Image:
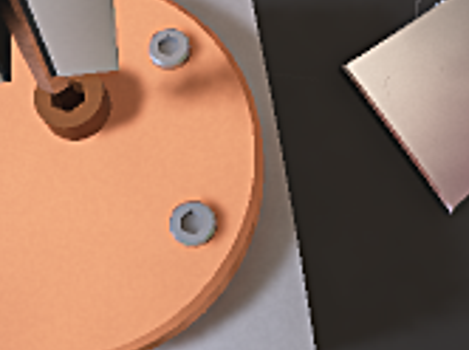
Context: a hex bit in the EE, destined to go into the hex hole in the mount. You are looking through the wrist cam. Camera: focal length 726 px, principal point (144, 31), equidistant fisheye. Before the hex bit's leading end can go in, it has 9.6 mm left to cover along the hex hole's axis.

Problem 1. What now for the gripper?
Swing the hex bit's back end 7° left and 3° up in the image, pivoting on its tip. Move the hex bit 1 mm left and 2 mm up in the image. Then push it straight in.
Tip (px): (54, 79)
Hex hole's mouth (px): (67, 94)
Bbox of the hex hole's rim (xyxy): [51, 77, 84, 110]
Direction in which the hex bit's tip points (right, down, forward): [0.05, 0.42, 0.91]
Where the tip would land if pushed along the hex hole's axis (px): (72, 104)
